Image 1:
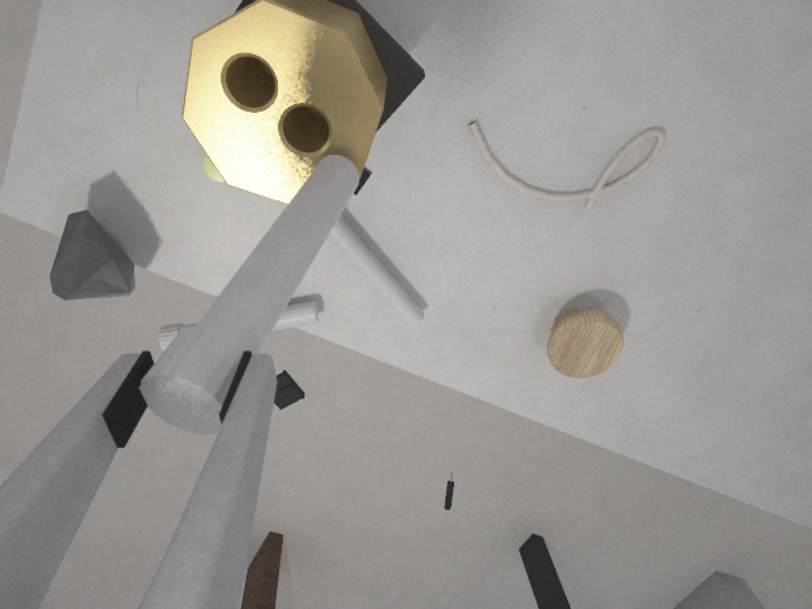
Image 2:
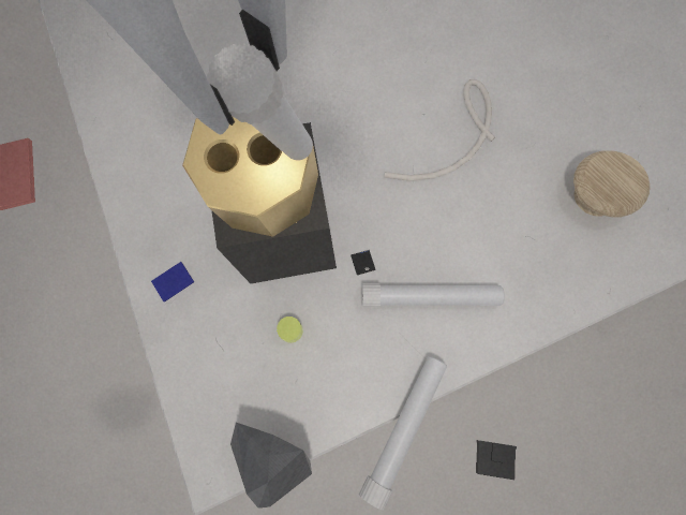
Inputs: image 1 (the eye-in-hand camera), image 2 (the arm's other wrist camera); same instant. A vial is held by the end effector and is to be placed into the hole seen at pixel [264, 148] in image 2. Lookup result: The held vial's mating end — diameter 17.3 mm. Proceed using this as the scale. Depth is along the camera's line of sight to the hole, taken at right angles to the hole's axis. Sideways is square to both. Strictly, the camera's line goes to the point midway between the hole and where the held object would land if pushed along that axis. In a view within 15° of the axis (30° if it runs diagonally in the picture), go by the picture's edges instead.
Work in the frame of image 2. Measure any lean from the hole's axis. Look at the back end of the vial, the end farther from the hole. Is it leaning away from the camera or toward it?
Toward it
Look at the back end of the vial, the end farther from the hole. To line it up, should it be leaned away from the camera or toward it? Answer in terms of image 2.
Away
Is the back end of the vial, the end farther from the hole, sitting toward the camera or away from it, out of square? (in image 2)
Toward the camera
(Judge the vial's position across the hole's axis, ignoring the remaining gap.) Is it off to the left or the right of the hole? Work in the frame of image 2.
right
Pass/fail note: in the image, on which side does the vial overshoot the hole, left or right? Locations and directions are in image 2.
Right
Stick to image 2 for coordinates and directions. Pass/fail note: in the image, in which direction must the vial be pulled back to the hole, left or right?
Left
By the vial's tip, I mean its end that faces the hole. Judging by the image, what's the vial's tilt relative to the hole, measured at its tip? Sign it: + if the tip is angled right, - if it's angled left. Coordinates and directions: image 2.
6.9°
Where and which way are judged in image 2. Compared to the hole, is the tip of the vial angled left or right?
Right.
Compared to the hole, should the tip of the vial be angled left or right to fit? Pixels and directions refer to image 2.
Left.
